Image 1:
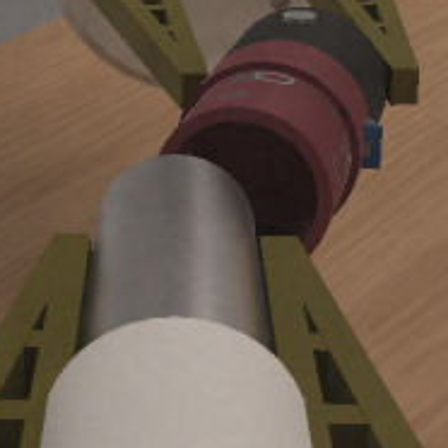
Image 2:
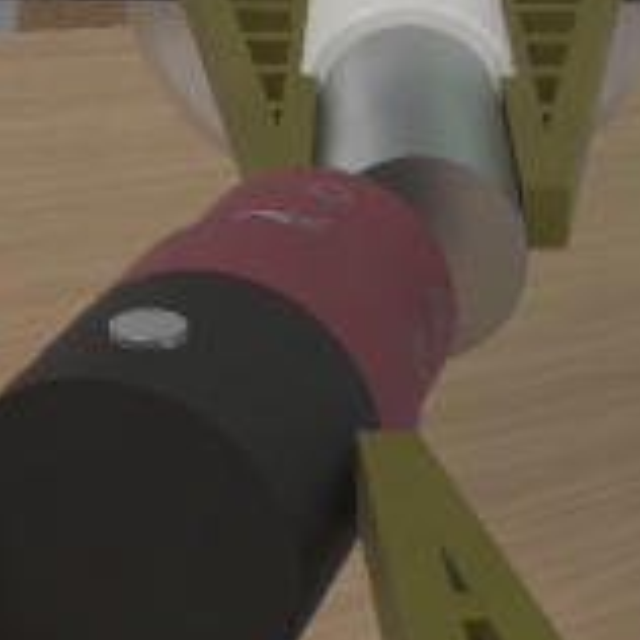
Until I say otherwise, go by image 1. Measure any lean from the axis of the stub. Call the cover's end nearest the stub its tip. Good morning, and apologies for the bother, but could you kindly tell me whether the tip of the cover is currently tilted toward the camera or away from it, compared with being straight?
Toward

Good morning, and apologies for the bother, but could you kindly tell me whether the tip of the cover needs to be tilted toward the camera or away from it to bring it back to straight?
Away

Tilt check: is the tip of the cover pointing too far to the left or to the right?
left

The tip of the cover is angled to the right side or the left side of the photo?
It is angled to the left side.

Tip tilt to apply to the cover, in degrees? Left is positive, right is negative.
-14.3°

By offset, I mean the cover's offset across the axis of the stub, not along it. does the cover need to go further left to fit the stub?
yes

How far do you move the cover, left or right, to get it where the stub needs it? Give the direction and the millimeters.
8.6 mm left

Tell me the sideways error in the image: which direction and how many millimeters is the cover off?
Right, 8.6 mm
